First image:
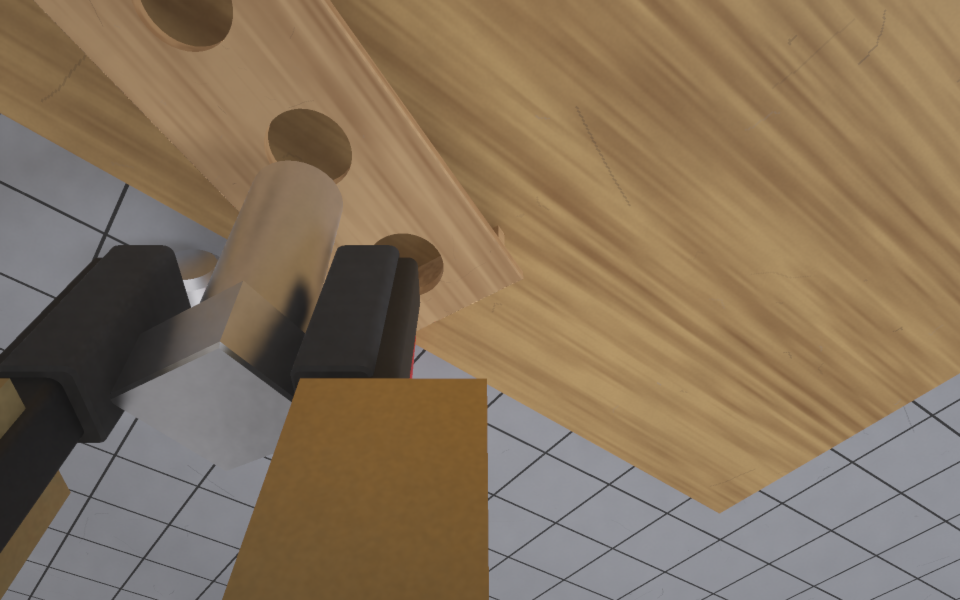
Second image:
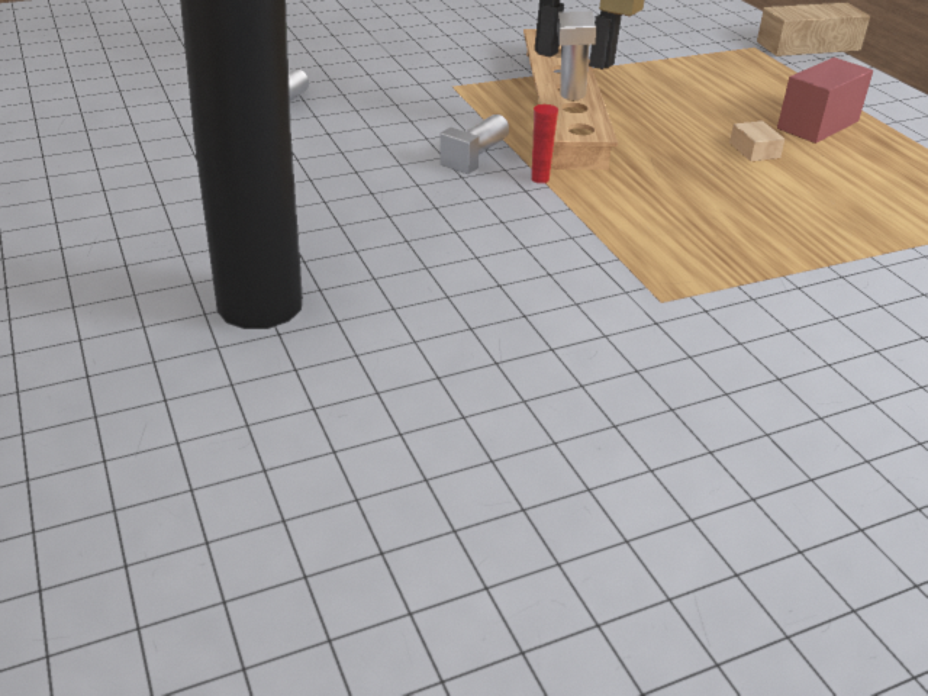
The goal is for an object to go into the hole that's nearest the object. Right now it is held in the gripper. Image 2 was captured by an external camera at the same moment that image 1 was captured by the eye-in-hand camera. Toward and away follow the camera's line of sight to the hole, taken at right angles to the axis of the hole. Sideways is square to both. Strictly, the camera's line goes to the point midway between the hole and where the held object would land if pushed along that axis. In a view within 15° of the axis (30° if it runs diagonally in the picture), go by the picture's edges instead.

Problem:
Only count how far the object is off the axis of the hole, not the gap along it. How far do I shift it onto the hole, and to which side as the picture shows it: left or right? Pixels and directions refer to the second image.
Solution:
2 mm to the right
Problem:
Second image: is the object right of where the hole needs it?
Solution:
no
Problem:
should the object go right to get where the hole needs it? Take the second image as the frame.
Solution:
yes
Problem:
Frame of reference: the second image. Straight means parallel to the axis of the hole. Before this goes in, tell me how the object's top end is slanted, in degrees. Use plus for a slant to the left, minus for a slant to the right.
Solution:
+3°
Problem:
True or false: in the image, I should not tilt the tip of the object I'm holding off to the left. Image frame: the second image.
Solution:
False
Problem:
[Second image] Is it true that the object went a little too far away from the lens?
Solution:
No
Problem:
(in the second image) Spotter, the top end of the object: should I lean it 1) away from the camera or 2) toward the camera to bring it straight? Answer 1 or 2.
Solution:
1
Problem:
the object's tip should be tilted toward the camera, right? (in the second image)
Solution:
yes
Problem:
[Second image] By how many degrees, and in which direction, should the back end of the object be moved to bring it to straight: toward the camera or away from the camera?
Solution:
6°, away from the camera
